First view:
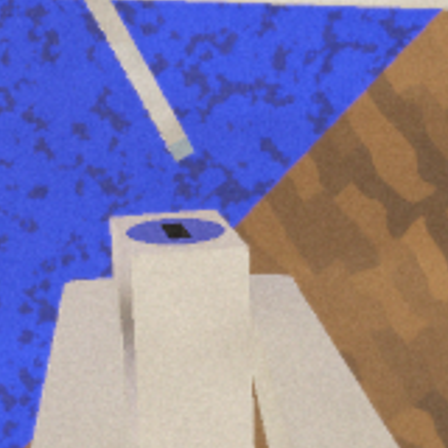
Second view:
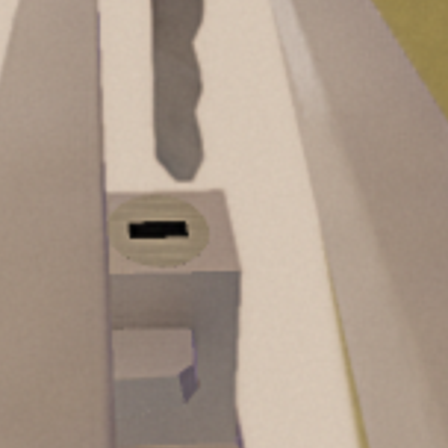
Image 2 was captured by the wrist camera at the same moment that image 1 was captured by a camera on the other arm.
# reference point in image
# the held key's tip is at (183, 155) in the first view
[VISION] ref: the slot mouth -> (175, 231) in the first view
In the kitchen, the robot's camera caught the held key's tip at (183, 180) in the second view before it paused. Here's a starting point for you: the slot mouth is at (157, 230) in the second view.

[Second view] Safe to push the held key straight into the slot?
No. Swing the held key's back end 2° right and 26° toward the camera, pivoting on its tip. Shift the held key 3.1 mm left and 1.7 mm away from the camera. Then slide it straight in.
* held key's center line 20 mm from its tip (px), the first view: (111, 26)
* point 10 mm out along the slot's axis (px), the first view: (172, 158)
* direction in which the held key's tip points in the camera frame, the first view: [0.49, 0.85, 0.18]
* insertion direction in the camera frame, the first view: [0.06, 0.98, 0.18]
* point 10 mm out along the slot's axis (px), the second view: (158, 167)
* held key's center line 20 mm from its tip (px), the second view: (179, 19)
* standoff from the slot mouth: 9.7 mm
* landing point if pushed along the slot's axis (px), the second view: (181, 240)
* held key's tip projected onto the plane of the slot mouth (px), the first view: (186, 224)
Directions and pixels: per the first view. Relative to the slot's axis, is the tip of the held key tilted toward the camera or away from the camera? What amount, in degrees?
away, 4°
